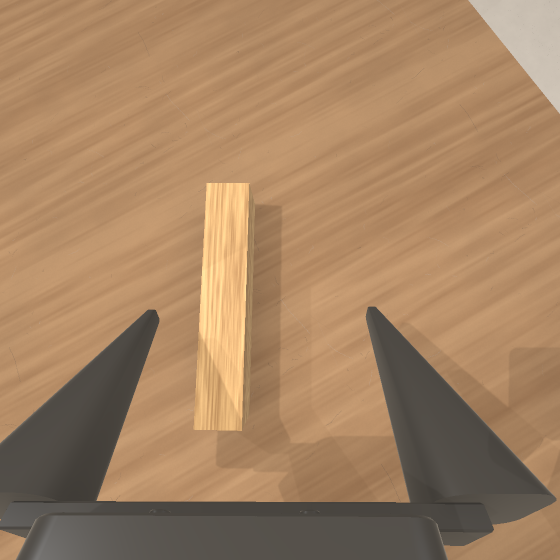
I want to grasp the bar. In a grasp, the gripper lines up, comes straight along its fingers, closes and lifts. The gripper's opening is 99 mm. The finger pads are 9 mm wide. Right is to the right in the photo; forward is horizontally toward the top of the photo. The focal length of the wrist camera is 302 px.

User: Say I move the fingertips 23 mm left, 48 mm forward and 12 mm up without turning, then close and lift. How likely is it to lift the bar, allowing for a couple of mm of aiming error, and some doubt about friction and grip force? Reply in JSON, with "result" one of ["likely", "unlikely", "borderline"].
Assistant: {"result": "unlikely"}

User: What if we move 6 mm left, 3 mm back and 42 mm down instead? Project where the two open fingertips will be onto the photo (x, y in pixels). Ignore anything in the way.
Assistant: (176, 322) and (338, 320)
